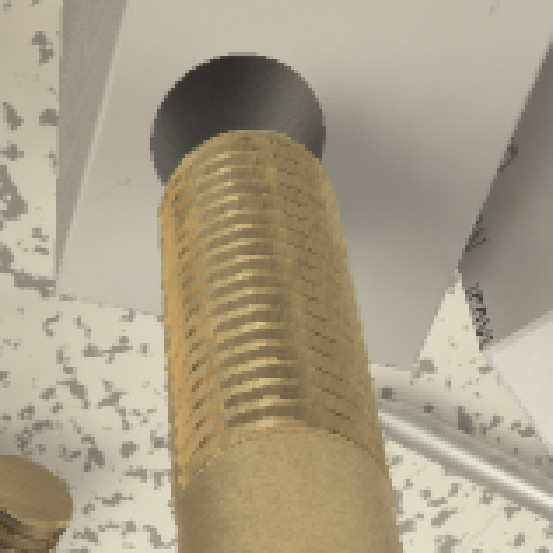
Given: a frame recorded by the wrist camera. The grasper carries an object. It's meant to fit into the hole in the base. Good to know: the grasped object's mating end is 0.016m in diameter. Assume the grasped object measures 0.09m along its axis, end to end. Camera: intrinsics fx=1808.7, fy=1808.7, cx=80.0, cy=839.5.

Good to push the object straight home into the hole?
Yes. It's lined up and straight, so push it straight in.

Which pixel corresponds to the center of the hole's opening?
[237, 141]

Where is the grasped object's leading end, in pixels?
[246, 210]

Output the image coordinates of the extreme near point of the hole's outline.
[227, 55]

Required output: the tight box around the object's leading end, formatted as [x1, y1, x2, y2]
[165, 132, 327, 284]

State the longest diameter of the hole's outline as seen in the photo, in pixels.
177

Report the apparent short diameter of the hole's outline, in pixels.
164

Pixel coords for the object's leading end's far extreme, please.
[255, 283]

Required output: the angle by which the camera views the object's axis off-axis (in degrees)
27

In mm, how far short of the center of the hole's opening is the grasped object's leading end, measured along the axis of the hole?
13.5 mm

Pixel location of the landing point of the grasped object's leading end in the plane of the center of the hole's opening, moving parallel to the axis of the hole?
[237, 141]

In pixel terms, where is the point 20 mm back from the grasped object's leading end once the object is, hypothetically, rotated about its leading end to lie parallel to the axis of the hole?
[260, 328]
